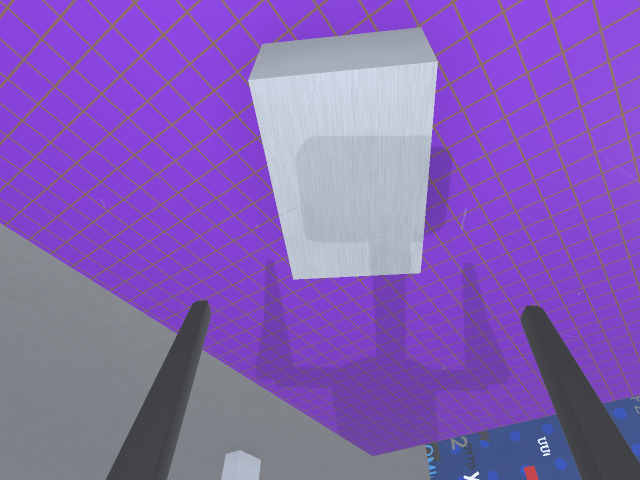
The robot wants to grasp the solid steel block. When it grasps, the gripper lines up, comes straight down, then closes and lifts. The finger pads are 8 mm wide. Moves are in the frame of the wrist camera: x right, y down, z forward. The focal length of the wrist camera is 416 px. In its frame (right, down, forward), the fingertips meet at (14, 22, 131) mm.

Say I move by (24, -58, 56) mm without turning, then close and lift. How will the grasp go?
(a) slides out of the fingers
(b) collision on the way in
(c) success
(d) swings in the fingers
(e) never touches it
b

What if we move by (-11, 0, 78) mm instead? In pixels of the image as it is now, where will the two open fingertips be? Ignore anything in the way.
(229, 282) and (425, 284)

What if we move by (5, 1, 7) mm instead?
(230, 307) and (528, 312)

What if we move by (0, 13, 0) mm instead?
(209, 348) and (523, 354)

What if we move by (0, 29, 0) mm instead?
(209, 399) and (523, 406)
